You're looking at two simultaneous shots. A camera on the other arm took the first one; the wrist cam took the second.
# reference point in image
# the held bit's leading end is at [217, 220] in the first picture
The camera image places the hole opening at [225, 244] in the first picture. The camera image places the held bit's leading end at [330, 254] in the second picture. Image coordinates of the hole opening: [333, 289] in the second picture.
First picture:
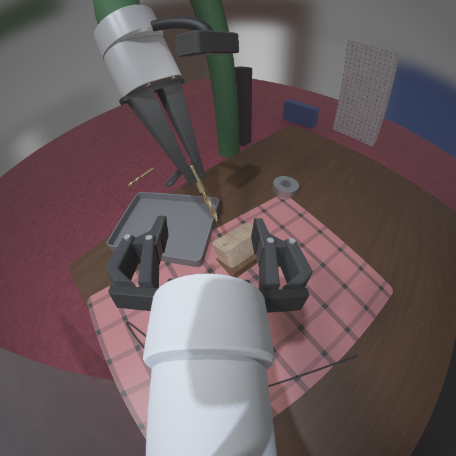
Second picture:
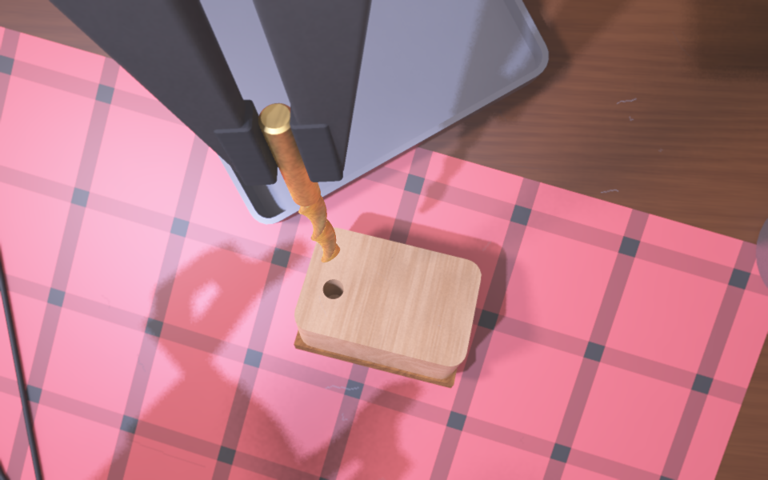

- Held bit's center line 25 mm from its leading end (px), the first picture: [209, 204]
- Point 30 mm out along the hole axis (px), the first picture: [218, 225]
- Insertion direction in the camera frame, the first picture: [0.32, 0.85, 0.41]
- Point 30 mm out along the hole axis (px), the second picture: [330, 261]
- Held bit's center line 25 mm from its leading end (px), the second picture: [318, 223]
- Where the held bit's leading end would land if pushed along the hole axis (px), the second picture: [334, 290]
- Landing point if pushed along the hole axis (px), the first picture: [226, 244]
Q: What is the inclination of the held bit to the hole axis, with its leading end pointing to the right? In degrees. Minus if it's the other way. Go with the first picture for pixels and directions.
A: +5
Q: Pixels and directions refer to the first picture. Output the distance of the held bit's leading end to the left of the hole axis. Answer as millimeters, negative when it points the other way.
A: -1
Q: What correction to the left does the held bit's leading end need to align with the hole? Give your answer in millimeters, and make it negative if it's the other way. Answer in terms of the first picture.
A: +1
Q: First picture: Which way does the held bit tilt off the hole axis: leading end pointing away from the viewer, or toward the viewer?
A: Away
